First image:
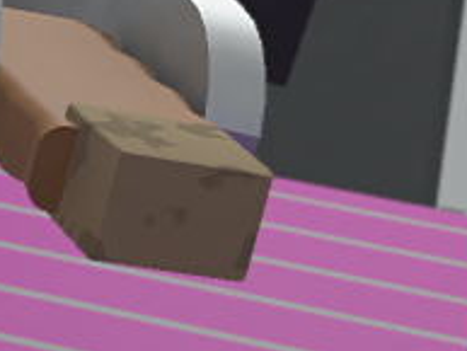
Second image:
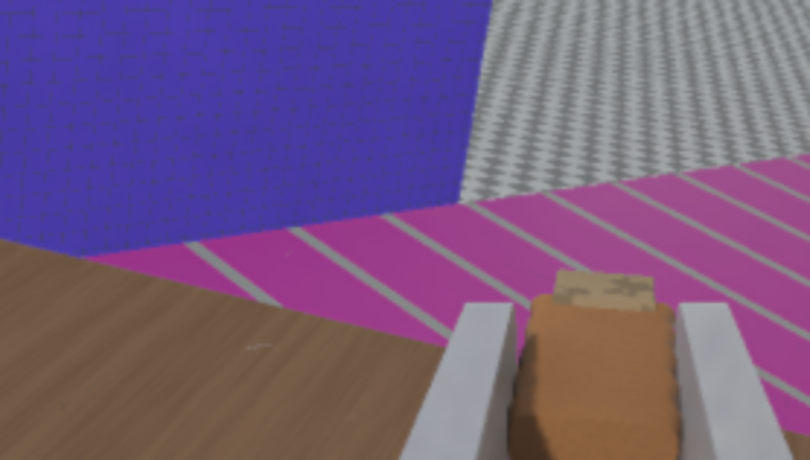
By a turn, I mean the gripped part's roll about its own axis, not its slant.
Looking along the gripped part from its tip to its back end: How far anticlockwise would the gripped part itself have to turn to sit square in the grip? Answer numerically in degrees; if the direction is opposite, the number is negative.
-4
